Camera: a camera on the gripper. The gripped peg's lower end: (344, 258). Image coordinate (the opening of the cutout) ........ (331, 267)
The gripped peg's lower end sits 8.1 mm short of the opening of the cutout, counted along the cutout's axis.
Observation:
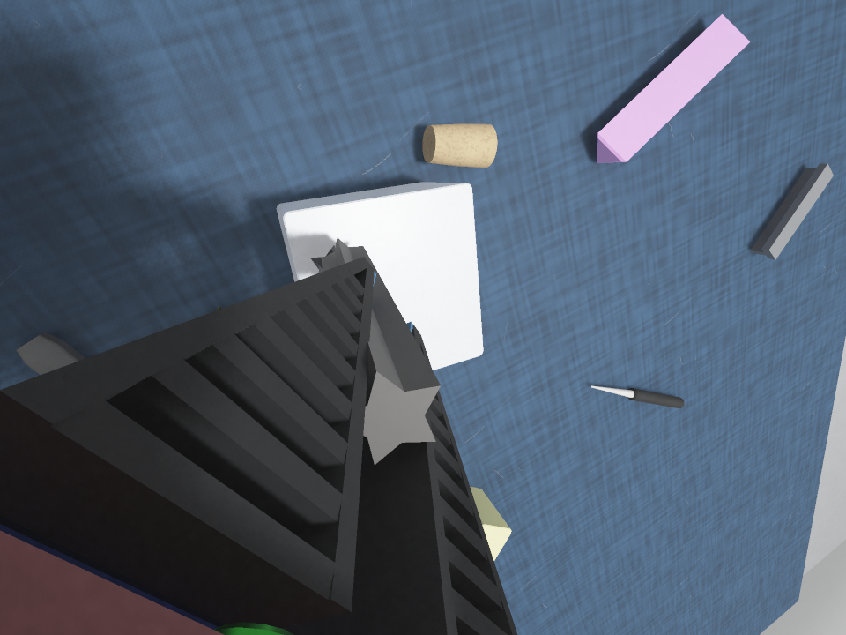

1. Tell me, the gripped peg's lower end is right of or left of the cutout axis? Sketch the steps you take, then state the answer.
Tip at (344, 258), cutout at (331, 267)
Gap along the axis ≈ 8.1 mm
Pushed straight in, it lands at (340, 254)
Its miss has a component of 9.7 px right
Scale that way ≈ 2.79 px/mm
Offset = 9.7 / 2.79 = 3.5 mm
Answer: right
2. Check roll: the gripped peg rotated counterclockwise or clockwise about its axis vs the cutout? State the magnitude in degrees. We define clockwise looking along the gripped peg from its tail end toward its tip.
26° counterclockwise
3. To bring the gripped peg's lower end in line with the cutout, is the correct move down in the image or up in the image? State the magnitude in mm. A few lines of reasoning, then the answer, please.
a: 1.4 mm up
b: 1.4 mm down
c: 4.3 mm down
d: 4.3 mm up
Tip at (344, 258), cutout at (331, 267)
Gap along the axis ≈ 8.1 mm
Pushed straight in, it lands at (340, 254)
Its miss has a component of 11.9 px up in the image
Scale that way ≈ 2.75 px/mm
Offset = 11.9 / 2.75 = 4.3 mm
Answer: c
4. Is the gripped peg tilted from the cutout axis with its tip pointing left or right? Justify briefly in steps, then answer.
Tip at (344, 258)
50 mm back along its center line: (359, 308)
If it were straight, that would be at (387, 297)
The difference has a component of 27.5 px left
At about 4.21 px/mm, that's 27.5 / 4.21 = 6.5 mm
Its tail end leans asin(6.5 / 50) = 7° that way, so its tip points right
Answer: right
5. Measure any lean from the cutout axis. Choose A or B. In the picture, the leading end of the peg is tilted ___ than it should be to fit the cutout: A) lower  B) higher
B
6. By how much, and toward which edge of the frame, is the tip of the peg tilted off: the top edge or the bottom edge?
2° toward the top edge
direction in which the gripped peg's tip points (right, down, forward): [-0.25, -0.37, 0.90]
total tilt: 8°
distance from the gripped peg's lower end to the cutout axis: 5.5 mm
